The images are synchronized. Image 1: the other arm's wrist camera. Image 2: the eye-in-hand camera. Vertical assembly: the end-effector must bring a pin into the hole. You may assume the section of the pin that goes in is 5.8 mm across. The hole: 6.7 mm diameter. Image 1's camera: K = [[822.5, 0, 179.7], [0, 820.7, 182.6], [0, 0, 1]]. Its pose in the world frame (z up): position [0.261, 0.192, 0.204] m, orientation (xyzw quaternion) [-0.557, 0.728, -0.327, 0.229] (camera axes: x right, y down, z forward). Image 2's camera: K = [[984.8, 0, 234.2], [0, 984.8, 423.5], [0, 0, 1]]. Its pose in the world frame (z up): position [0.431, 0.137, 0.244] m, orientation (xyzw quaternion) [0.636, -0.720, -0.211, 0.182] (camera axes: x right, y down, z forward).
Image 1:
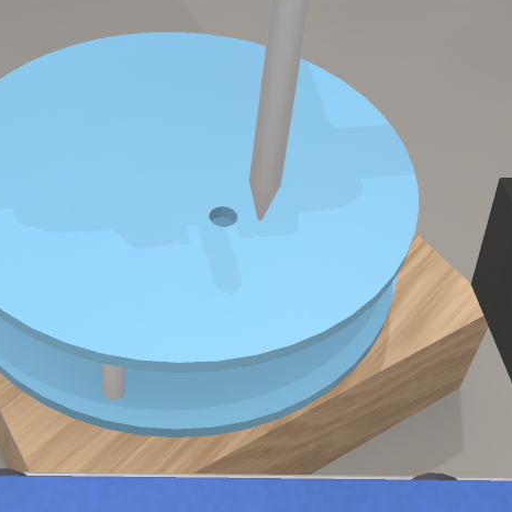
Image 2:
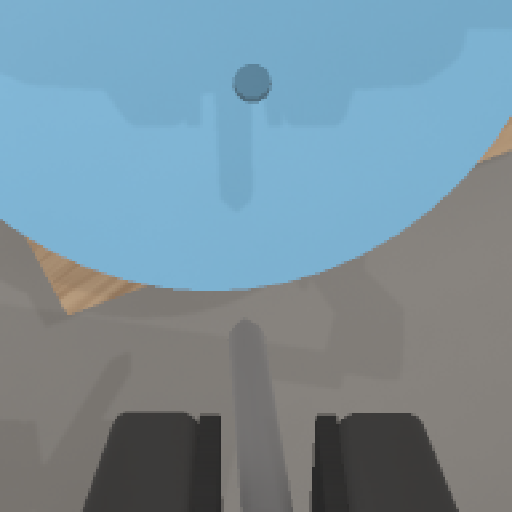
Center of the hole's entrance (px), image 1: (223, 216)
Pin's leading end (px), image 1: (259, 219)
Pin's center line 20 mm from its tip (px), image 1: (272, 127)
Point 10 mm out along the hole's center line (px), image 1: (226, 185)
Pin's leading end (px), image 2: (244, 320)
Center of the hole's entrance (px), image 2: (252, 83)
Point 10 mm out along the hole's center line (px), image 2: (252, 98)
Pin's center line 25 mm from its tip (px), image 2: (251, 379)
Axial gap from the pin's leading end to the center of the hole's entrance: 31 mm
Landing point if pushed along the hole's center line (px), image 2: (244, 249)
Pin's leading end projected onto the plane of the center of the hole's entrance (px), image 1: (245, 321)
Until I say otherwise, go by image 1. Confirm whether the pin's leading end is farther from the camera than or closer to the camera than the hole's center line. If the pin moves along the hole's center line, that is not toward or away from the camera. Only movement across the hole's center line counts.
Closer
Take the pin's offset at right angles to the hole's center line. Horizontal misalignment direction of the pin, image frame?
right
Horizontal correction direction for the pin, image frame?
left
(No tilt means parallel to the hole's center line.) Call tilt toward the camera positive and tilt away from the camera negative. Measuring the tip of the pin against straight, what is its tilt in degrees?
+7°
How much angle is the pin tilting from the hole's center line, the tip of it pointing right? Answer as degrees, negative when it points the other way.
0
